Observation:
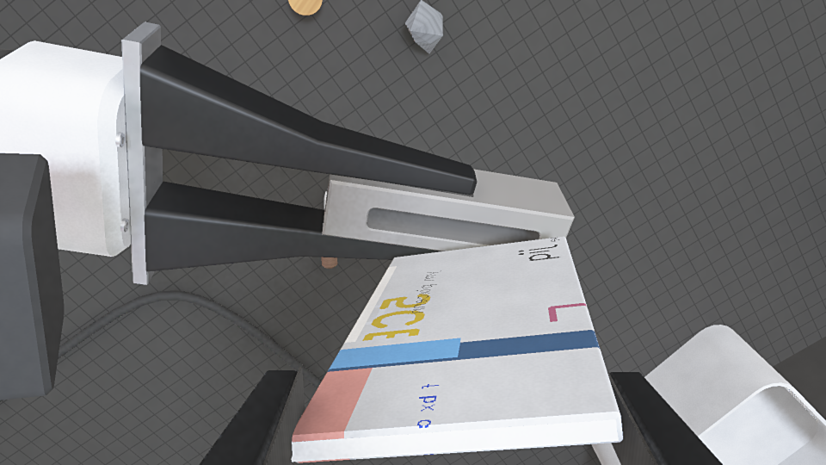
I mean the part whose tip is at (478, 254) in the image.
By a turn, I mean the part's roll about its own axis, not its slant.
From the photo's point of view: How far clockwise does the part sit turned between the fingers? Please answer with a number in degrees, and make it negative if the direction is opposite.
-10
